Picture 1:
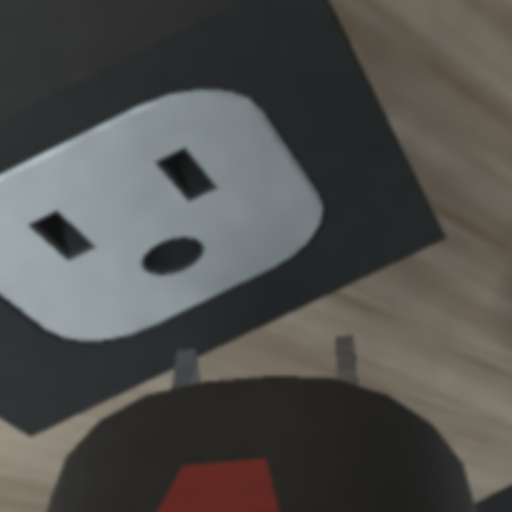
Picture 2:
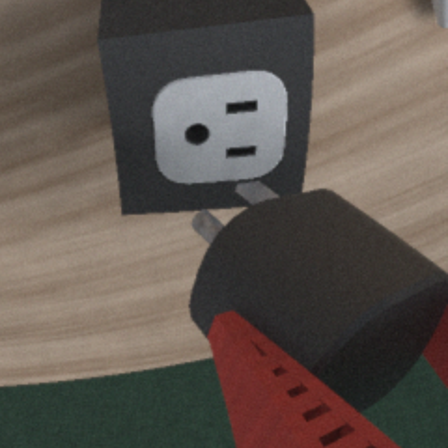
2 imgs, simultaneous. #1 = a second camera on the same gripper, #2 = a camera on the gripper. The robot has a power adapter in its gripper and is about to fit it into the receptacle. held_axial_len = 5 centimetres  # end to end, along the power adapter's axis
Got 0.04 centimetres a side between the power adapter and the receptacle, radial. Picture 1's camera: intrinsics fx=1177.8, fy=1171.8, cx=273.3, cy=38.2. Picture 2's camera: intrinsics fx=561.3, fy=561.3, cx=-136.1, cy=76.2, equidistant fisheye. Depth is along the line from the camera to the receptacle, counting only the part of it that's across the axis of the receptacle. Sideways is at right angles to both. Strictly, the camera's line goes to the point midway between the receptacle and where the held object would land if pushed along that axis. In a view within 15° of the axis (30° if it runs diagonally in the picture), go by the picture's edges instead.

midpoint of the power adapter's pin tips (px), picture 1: (277, 422)
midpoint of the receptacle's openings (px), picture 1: (148, 230)
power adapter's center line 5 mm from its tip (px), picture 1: (276, 465)
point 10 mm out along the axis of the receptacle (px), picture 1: (174, 321)
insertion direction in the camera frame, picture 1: [-0.30, -0.70, 0.65]
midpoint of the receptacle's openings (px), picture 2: (220, 132)
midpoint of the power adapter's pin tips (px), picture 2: (221, 215)
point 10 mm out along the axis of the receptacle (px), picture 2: (225, 159)
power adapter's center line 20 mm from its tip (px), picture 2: (277, 265)
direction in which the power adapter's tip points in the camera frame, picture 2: [-0.04, -0.28, 0.96]
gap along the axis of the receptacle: 21.8 mm
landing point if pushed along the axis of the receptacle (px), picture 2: (214, 151)
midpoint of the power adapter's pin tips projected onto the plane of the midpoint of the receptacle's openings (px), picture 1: (206, 213)

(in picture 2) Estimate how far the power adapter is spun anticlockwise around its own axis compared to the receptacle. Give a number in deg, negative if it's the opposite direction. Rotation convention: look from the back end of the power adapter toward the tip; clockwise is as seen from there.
-17

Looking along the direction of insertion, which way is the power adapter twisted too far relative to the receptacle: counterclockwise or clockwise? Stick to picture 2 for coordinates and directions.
clockwise

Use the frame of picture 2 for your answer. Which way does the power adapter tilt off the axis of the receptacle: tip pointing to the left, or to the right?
left

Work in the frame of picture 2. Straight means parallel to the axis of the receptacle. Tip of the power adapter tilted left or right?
Left

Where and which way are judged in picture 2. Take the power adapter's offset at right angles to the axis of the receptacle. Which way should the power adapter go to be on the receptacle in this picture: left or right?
right

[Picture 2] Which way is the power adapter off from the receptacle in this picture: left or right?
left

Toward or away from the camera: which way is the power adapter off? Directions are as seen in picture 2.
Away from the camera

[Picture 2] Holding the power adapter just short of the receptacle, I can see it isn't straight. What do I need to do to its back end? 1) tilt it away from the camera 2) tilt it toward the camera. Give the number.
1
